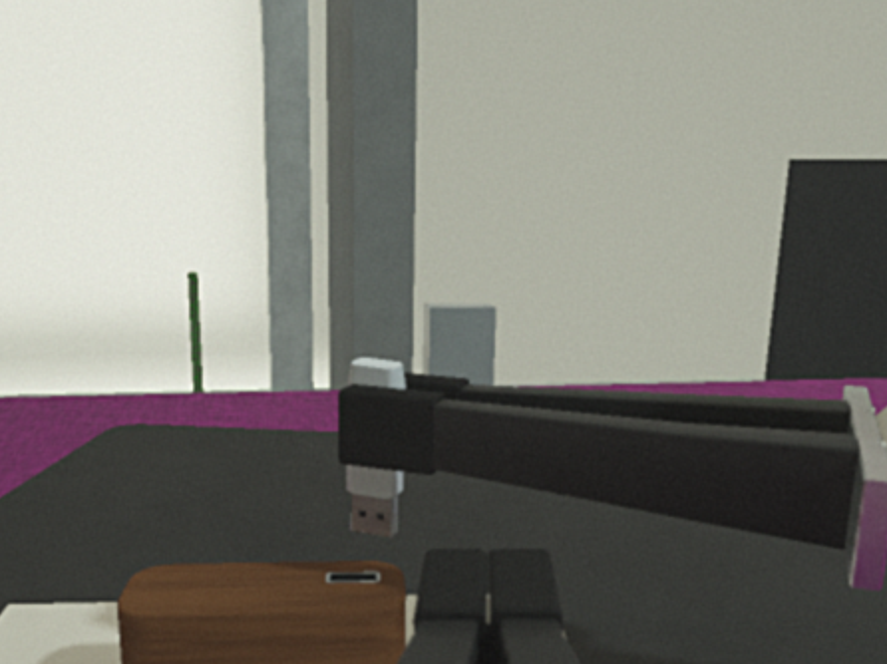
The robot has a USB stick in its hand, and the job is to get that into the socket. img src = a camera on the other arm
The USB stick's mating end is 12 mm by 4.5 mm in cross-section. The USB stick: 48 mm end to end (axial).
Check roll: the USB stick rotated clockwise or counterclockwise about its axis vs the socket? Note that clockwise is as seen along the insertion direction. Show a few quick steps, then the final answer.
Across its tip, its midline runs from (354,527) to (394,534)
Matched to the socket, that would run from (352,531) to (396,531)
So it's rolled about 24° clockwise
Answer: clockwise
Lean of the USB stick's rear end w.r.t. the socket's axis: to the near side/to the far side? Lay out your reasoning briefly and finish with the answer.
If it were straight, the USB stick would be seen about 69° from end-on
It's seen about 66° from end-on
Its rear end leans 69 - 66 = 3° to the near side, so its tip points to the far side
Answer: near side
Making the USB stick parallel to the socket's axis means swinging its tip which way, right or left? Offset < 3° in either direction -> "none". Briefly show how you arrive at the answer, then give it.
Tip at (374,531)
30 mm back along its center line: (376,428)
If it were straight, that would be at (374,426)
The difference has a component of 1.3 px right
At about 3.77 px/mm, that's 1.3 / 3.77 = 0.3 mm
Its rear end leans asin(0.3 / 30) = 1° that way, so its tip points left
Answer: none
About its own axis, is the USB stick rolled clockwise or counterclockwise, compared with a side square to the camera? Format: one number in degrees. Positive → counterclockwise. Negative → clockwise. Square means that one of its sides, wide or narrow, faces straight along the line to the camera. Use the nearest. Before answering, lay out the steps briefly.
Across its tip, its midline runs from (354,527) to (394,534)
Square to the camera, that would run from (352,531) to (396,531)
So it's rolled about 23° clockwise
Answer: -23
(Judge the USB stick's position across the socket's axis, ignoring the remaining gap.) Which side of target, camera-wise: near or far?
Far.
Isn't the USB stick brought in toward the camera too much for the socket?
No
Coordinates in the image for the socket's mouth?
(353,577)
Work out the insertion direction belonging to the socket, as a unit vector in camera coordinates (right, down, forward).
[-0.04, 0.96, 0.27]
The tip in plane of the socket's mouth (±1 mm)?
no
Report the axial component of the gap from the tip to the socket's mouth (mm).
11.3 mm
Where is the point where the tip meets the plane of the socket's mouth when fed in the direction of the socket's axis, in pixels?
(374,569)
